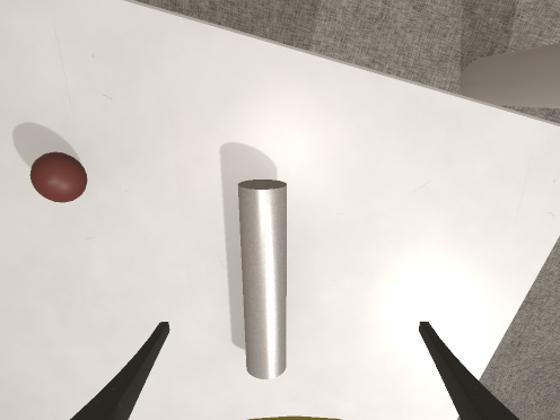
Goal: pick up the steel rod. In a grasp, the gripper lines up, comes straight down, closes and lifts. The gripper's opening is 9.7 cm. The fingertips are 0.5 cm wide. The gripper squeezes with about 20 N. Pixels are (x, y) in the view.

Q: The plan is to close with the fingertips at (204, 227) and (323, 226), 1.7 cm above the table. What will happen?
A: It swings in the fingers, since they grip too far from its center of mass.
